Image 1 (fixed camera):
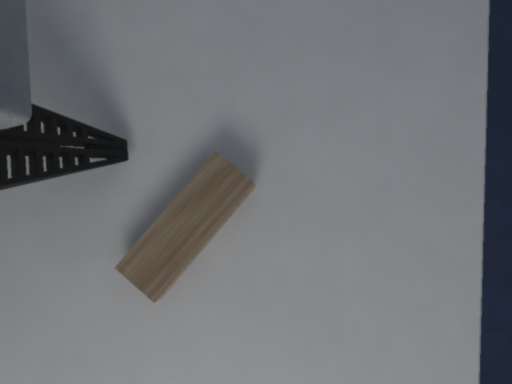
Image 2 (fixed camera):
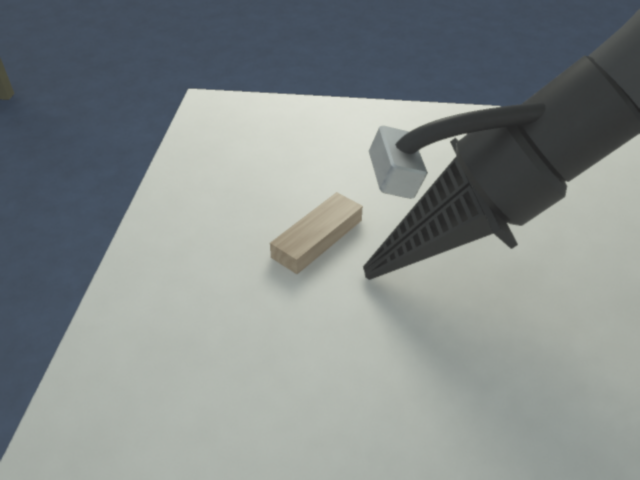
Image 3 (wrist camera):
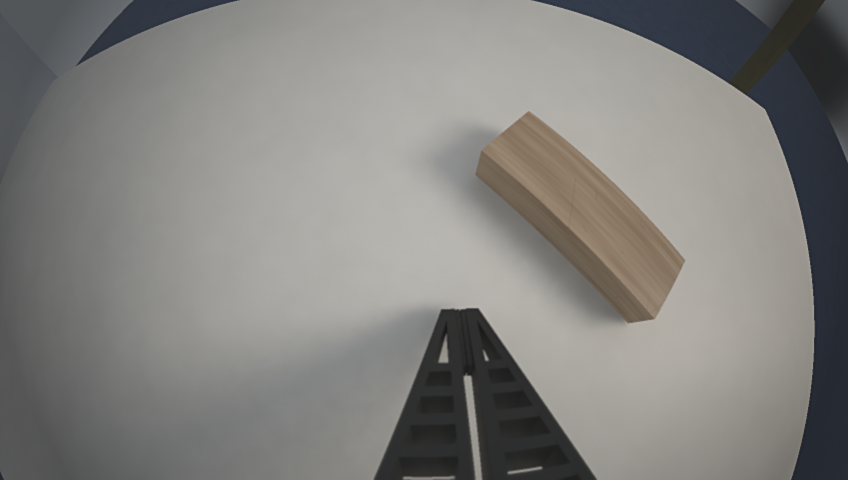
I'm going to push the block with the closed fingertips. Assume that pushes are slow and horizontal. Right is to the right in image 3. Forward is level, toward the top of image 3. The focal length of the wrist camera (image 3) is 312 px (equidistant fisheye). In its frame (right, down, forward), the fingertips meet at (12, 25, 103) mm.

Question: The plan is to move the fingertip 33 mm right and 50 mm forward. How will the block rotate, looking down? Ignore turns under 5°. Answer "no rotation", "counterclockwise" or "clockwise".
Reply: clockwise

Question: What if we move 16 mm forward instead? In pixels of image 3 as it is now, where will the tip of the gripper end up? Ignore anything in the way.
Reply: (458, 269)
